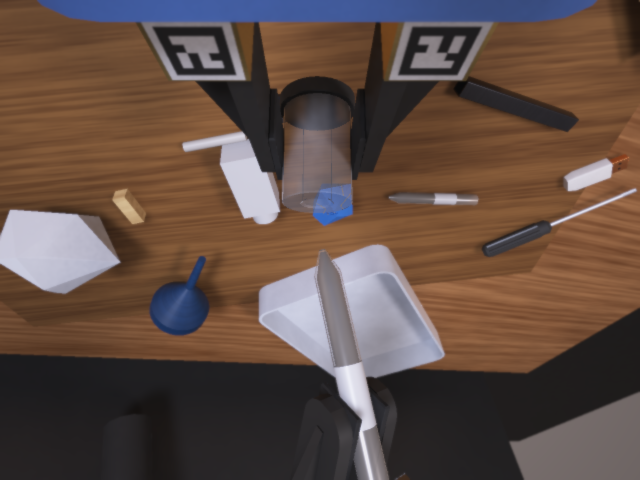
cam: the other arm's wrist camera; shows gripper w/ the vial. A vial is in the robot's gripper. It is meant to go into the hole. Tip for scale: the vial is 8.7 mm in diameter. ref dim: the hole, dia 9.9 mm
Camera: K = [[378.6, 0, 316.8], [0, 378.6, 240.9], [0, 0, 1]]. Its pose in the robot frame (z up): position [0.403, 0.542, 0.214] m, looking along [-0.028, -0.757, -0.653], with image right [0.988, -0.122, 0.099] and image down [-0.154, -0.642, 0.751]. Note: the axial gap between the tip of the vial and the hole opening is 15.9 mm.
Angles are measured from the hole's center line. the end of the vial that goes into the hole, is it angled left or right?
left

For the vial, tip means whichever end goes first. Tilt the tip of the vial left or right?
Right

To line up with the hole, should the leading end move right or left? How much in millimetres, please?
1.6 mm left

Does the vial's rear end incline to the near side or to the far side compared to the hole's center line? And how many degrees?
0°

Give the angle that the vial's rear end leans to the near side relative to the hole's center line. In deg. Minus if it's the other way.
0

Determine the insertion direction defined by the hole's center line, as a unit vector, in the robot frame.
[0.15, 0.47, -0.87]

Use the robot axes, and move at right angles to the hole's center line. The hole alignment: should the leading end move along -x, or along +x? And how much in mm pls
1.7 mm -x

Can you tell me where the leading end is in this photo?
(322, 249)

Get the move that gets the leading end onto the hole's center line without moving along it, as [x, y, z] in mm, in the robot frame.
[-1.7, -0.7, -0.7]

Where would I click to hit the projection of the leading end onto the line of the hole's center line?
(317, 250)

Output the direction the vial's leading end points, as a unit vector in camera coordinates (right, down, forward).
[-0.21, -0.96, 0.20]

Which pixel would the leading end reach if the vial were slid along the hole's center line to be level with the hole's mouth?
(322, 202)

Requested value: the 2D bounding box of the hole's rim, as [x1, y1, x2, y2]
[302, 199, 331, 207]

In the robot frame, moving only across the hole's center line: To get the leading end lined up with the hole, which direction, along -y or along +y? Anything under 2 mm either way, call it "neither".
neither

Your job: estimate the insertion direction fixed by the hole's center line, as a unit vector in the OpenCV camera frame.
[0.00, -0.98, 0.20]

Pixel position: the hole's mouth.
(317, 203)

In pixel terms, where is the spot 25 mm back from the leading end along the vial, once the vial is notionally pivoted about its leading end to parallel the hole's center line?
(322, 329)

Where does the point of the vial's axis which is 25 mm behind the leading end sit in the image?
(339, 327)

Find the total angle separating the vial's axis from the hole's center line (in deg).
12
